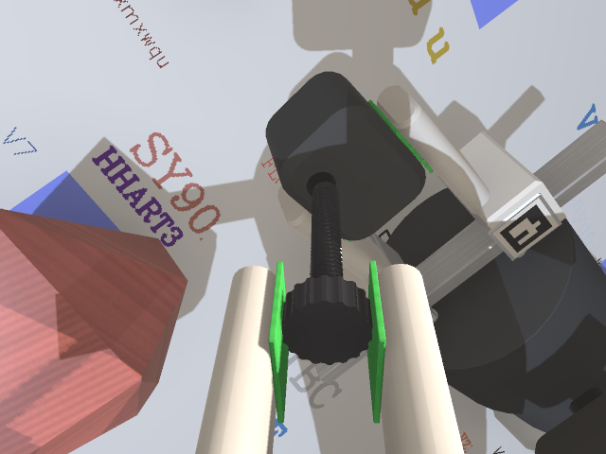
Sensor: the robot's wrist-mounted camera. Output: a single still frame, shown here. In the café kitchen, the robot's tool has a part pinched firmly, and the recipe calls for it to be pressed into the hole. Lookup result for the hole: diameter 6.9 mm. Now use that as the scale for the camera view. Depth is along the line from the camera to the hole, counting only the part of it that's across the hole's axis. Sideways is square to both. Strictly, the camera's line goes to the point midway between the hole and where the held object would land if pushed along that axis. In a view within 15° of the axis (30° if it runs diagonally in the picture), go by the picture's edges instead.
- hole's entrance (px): (321, 185)
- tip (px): (325, 192)
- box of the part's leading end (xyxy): [312, 181, 338, 203]
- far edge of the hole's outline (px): (326, 196)
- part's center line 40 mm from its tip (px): (326, 326)
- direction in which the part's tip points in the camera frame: [0.03, -0.58, 0.81]
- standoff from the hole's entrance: 3 mm
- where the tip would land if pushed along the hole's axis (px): (322, 184)
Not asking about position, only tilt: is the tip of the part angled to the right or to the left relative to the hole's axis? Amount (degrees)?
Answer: right, 12°
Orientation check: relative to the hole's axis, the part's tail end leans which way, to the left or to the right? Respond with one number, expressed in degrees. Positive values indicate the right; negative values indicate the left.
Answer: -12
